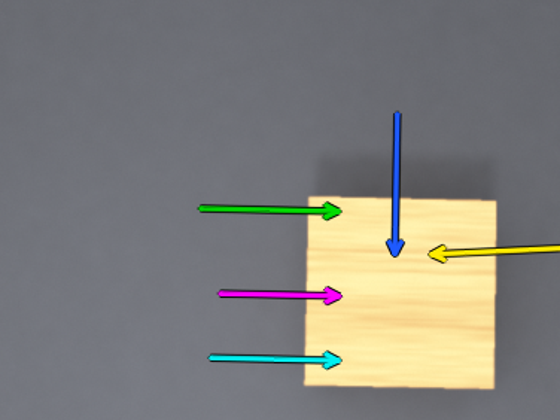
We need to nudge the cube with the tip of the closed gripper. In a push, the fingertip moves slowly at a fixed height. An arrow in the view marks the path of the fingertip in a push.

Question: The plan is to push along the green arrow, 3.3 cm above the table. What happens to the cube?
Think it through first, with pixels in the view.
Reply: The push goes from (201, 208) to (337, 211).
In the view, it goes mostly right.
The center of mass is at (396, 296).
The push's line passes above the center of mass.
Pushing right, above the center of mass, turns it clockwise.
Answer: It slides, and turns clockwise by about 20° (seen from above).
